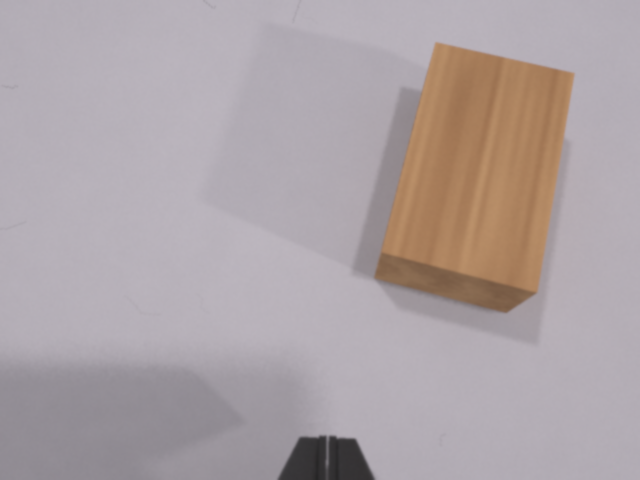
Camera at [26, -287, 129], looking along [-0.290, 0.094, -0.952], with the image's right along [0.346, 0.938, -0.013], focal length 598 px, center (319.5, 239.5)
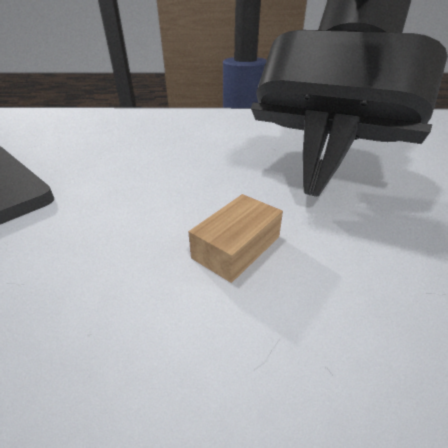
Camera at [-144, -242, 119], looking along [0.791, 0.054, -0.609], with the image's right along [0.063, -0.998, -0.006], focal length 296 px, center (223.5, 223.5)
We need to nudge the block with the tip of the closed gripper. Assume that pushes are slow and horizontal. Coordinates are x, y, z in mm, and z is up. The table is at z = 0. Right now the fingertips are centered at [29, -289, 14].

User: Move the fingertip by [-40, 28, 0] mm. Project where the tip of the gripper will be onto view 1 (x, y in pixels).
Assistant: [389, 207]

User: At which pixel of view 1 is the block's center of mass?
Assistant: [471, 178]

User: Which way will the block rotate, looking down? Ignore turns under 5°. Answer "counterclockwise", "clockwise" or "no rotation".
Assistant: clockwise

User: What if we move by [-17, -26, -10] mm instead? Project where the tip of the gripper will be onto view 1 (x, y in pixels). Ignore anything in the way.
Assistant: [176, 414]

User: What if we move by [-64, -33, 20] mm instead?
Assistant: [22, 162]
